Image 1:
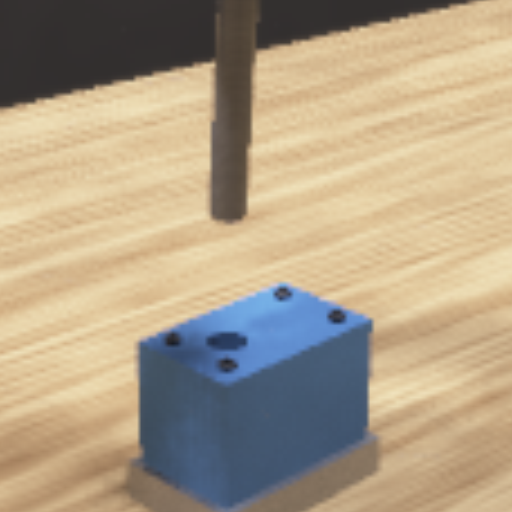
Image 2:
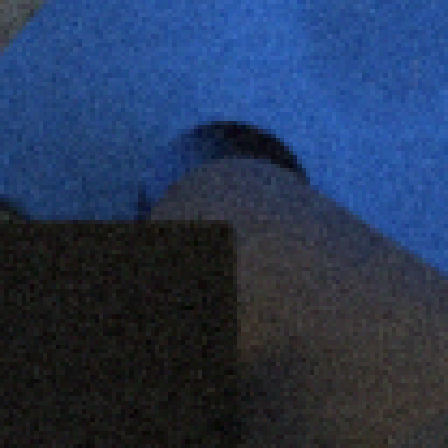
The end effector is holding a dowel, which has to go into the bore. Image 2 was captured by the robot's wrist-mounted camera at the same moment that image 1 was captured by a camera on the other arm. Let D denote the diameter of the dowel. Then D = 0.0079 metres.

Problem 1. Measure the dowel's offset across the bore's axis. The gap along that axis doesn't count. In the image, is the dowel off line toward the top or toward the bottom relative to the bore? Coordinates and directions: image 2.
Toward the top
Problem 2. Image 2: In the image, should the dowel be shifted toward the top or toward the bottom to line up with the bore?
Toward the bottom
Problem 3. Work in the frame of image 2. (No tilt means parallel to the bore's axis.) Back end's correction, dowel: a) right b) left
b
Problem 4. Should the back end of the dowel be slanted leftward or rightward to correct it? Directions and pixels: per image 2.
It should be slanted leftward.
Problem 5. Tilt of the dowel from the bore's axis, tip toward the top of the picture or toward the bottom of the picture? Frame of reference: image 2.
down
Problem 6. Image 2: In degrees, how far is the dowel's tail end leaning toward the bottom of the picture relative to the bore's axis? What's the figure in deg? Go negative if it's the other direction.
-2
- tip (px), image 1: (227, 218)
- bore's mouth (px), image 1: (227, 341)
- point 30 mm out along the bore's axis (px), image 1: (227, 209)
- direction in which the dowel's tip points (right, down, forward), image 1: [-0.04, 0.90, 0.44]
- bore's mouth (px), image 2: (225, 212)
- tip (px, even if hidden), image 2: (236, 257)
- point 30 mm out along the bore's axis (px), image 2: (240, 290)
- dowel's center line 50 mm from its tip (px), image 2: (378, 430)
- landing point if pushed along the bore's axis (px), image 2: (222, 191)
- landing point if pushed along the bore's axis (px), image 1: (227, 339)
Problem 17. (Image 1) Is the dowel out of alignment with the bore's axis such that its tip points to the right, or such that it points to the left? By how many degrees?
left, 3°
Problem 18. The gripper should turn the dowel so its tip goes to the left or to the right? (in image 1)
So the tip goes to the right.
